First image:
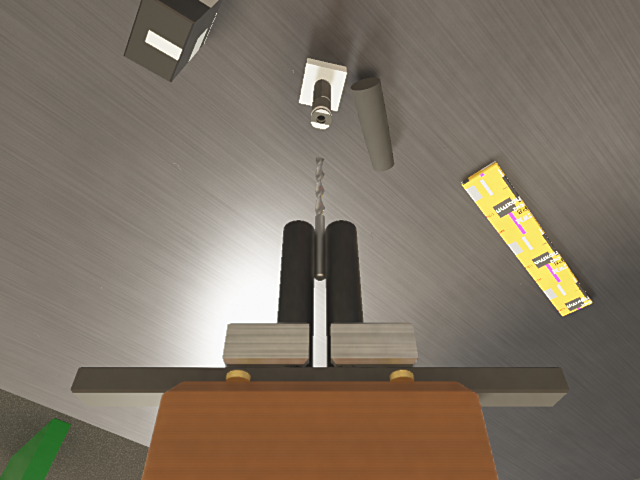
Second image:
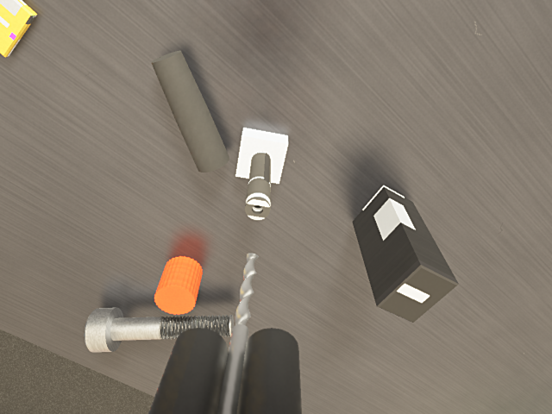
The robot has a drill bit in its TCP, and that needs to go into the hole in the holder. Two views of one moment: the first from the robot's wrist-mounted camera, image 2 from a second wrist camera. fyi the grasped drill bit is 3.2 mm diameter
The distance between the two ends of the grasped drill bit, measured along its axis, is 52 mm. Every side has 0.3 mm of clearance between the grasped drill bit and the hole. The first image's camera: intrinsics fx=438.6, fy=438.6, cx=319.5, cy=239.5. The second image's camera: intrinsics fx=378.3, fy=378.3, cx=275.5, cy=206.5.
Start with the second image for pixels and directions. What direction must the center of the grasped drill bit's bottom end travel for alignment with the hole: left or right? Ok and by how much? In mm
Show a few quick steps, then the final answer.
Leading end at (252, 255), hole at (257, 209)
Gap along the axis ≈ 26.5 mm
Pushed straight in, it lands at (256, 201)
Its miss has a component of 1.3 px left
Scale that way ≈ 3.1 px/mm
Offset = 1.3 / 3.1 = 0.4 mm
So: Right, 0.4 mm

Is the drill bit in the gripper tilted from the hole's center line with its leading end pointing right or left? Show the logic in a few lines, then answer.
Leading end at (252, 255)
30 mm back along its center line: (239, 335)
If it were straight, that would be at (244, 356)
The difference has a component of 6.1 px left
At about 5.22 px/mm, that's 6.1 / 5.22 = 1.2 mm
Its tail end leans asin(1.2 / 30) = 2° that way, so its leading end points right
So: Right

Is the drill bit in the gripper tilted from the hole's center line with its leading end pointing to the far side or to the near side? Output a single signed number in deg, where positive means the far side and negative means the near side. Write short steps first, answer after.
Leading end at (252, 255)
30 mm back along its center line: (239, 335)
If it were straight, that would be at (244, 356)
The difference has a component of 18.1 px to the near side
At about 3.3 px/mm, that's 18.1 / 3.3 = 5.5 mm
Its tail end leans asin(5.5 / 30) = 11° that way, so its leading end points to the far side
So: 11

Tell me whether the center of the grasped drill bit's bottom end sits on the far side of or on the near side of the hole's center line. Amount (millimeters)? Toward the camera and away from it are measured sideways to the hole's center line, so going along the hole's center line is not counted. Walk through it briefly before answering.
The second image: leading end at (252, 255), hole at (257, 209)
The first image: leading end at (320, 158), hole at (321, 119)
Let g be the gap along the axis, d the offset away from the second image's camera, and s the offset to the right in the second image
s ≈ -0.4 mm
In the second image it looks 12.1 mm out along the axis: 0.56 g + 0.83 d = 12.1
In the first image it looks 13.3 mm out along the axis: 0.39 g - 0.92 d - 0.07 s = 13.3
Solving: g = 26.4 mm, d = -3.2 mm
So: Near side, 3.2 mm
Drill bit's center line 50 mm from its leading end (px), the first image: (320, 273)
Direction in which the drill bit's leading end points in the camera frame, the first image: [0.00, -0.76, 0.66]
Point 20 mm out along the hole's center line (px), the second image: (254, 249)
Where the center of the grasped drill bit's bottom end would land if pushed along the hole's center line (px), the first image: (321, 127)

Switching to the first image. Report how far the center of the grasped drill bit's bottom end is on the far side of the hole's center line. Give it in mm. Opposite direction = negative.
3.2

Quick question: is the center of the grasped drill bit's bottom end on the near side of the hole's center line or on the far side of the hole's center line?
Far side

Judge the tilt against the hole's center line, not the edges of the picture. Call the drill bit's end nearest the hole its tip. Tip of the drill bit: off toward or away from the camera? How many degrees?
Toward, 11°

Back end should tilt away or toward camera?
toward
